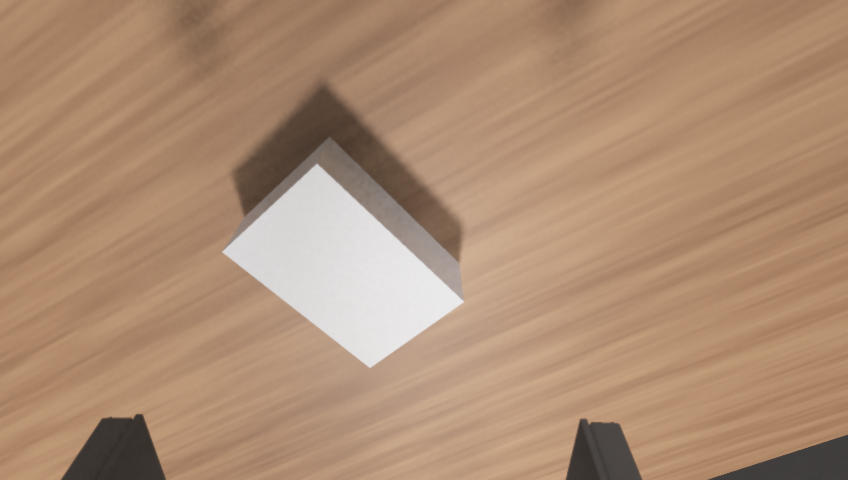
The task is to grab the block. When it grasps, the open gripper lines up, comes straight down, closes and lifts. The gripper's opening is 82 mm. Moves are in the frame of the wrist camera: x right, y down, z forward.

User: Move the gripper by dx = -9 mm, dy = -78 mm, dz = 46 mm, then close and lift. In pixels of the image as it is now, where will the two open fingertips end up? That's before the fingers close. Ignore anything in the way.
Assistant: (205, 110) and (493, 115)

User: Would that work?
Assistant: No.
